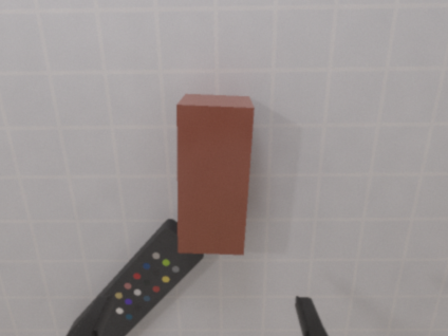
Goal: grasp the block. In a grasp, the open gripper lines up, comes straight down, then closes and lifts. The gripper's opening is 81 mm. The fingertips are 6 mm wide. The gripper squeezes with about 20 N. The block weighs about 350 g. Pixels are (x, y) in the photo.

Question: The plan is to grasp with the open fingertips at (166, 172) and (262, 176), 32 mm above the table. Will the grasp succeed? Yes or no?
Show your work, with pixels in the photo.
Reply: Way in: clear.
The fingers overlap it by 25 mm from their tips.
Width at the pads: 54 mm
Once gripped, the pads press on it head-on.
Weight: about 350 g
Center of mass: (214, 173), 1 mm horizontally from the middle of where it's gripped
The pads can hold that.
Answer: Yes
